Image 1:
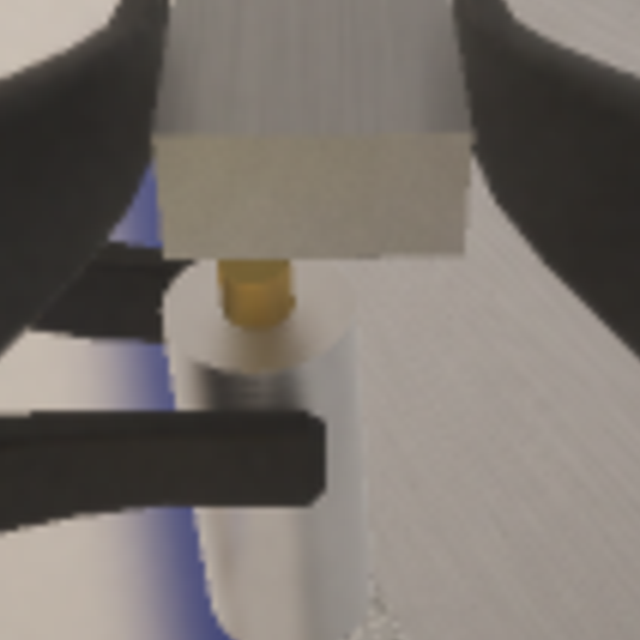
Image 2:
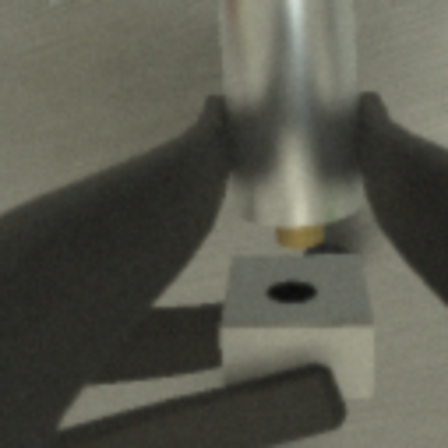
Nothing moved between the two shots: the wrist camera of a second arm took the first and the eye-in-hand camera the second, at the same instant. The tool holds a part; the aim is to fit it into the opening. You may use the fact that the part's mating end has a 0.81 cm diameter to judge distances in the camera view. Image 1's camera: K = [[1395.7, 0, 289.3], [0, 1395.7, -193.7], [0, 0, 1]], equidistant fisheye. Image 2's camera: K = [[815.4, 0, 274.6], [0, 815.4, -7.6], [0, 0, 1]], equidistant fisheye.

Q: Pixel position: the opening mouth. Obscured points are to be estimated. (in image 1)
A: (287, 185)
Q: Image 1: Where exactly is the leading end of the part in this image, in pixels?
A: (253, 261)
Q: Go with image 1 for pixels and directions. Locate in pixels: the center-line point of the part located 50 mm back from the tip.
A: (285, 541)
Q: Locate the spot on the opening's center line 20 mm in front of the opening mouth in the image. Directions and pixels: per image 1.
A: (290, 321)
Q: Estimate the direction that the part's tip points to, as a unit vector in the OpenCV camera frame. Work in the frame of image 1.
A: [-0.07, -0.92, -0.37]
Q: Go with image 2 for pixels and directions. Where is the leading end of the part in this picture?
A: (300, 240)
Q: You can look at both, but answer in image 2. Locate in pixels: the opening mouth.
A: (291, 292)
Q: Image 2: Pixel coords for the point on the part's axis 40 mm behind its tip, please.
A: (286, 8)
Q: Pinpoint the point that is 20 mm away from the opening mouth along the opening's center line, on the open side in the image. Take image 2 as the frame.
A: (290, 190)
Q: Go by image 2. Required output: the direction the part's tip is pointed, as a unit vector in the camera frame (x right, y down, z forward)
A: [0.06, 1.00, 0.06]
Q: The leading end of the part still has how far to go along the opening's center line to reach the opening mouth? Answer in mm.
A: 12 mm
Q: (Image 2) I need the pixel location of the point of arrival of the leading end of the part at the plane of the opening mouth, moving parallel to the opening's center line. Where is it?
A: (300, 302)
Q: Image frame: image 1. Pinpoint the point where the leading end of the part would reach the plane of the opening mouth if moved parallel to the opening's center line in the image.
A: (249, 176)
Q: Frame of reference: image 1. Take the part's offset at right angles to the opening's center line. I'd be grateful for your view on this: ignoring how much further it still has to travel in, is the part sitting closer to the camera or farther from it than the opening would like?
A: farther
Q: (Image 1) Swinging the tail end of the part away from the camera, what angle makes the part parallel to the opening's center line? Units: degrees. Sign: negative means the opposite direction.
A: +2
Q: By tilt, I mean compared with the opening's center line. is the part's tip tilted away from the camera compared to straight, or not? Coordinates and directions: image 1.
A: yes
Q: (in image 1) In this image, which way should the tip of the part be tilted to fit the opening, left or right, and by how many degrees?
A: Right, 3 degrees
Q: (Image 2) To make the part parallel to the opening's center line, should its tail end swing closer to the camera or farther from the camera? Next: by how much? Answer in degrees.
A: closer, 3 degrees
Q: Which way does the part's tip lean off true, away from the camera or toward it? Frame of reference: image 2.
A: Toward
